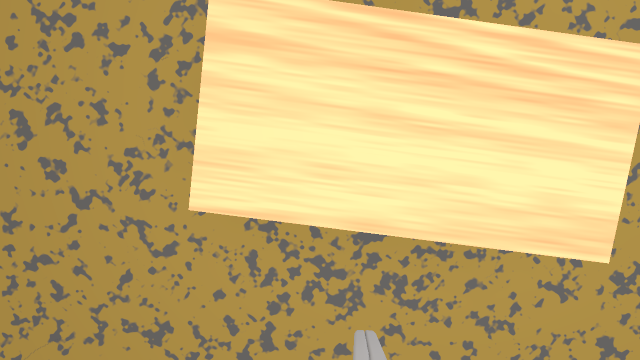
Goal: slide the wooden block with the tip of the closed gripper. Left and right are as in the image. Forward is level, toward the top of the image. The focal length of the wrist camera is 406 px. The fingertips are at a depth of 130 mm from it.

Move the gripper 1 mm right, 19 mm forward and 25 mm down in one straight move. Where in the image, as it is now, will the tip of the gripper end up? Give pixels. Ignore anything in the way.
(361, 253)

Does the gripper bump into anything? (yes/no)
no

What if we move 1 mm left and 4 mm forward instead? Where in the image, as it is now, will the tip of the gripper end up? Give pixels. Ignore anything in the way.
(362, 324)

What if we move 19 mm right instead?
(424, 334)

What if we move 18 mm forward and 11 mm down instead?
(361, 267)

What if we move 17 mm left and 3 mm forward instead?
(311, 325)
